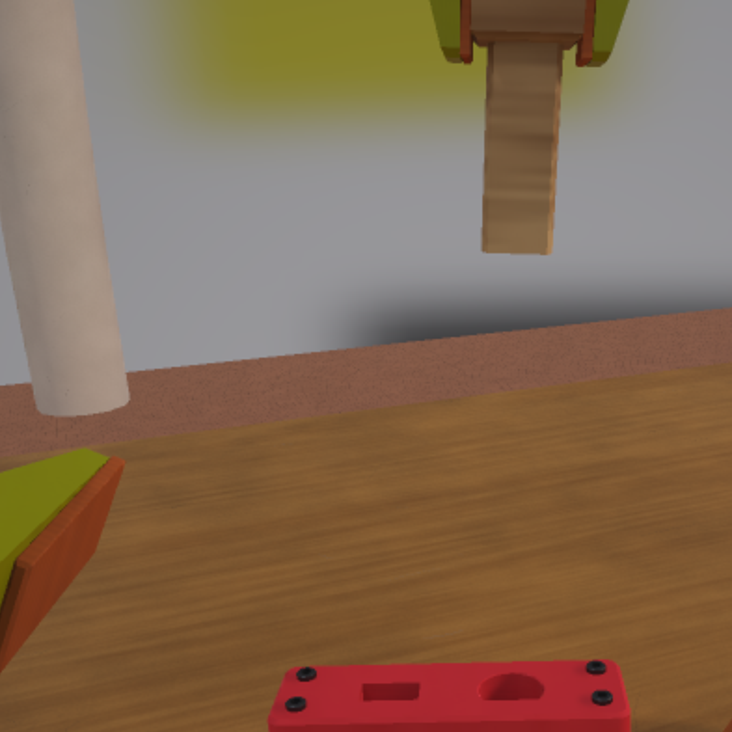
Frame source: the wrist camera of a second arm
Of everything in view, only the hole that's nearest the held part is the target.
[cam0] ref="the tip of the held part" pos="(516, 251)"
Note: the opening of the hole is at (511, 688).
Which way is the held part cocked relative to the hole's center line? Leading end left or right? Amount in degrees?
Left, 4°
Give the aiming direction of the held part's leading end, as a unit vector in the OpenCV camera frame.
[-0.03, 0.93, 0.36]
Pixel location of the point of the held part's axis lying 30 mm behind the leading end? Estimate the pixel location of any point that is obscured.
(524, 66)
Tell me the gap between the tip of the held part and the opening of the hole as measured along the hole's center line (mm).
89.2 mm
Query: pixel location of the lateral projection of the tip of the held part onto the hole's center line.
(500, 252)
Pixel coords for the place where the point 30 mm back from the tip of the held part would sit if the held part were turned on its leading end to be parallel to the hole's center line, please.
(513, 66)
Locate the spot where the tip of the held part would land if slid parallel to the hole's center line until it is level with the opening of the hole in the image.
(524, 688)
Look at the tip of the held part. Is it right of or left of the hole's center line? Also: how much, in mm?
Right, 2.9 mm
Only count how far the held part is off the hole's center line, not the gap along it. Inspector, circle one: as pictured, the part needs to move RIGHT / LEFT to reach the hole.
Left
